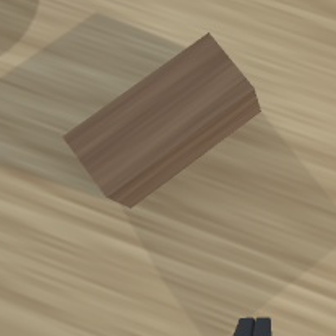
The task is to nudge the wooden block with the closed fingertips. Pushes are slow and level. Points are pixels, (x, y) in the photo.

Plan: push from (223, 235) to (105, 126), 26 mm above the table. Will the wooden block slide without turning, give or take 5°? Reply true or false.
false
